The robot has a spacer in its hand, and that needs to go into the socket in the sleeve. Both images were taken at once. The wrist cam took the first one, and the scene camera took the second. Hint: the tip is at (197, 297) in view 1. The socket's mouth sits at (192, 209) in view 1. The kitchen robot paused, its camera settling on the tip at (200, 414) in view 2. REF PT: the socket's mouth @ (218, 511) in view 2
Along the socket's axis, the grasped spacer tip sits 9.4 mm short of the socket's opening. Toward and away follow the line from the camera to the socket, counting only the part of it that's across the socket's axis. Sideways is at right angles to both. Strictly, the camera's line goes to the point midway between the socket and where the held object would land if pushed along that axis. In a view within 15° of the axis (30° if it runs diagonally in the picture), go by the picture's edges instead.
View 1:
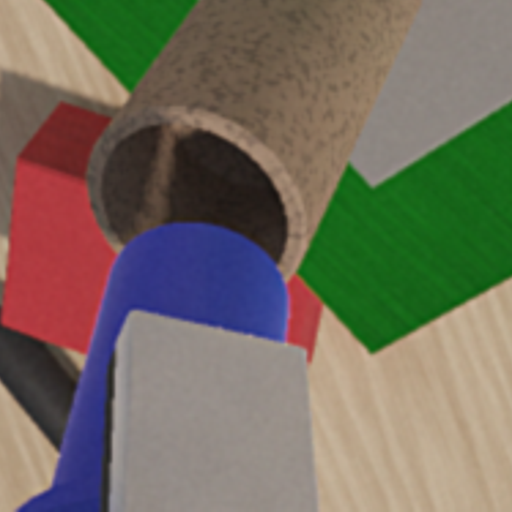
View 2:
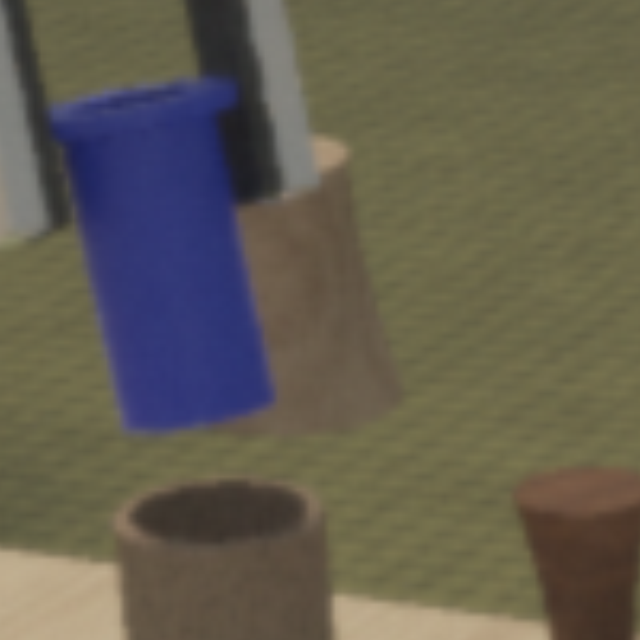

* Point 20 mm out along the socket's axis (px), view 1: (109, 350)
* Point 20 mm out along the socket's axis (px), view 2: (202, 329)
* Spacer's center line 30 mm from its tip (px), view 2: (136, 129)
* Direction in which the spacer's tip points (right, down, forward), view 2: [0.16, 0.93, 0.32]
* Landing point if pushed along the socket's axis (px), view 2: (208, 498)
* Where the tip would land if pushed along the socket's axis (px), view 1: (232, 234)

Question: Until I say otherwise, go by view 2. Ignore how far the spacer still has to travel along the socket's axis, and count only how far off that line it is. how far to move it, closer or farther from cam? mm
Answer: closer, 4.2 mm

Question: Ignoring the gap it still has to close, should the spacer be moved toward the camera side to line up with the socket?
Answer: Yes

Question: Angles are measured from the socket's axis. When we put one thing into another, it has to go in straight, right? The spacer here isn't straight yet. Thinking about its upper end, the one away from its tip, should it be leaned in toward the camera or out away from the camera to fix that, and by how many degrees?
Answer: In toward the camera, 10.2 degrees.

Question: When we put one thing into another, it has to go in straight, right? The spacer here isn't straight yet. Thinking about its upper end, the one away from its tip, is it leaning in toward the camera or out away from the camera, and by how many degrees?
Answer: Out away from the camera, 10.2 degrees.

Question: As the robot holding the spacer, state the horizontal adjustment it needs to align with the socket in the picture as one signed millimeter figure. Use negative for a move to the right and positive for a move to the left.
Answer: -1.0 mm

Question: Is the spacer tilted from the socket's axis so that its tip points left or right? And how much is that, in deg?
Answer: Right, 7.3°

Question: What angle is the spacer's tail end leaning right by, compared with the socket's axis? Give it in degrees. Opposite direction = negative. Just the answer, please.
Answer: -7.3

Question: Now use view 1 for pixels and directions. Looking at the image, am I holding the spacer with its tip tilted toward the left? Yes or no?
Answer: Yes

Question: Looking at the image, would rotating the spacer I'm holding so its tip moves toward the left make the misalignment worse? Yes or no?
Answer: Yes

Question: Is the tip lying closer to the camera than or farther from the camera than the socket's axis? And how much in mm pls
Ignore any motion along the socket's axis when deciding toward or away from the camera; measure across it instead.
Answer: 0.0 mm
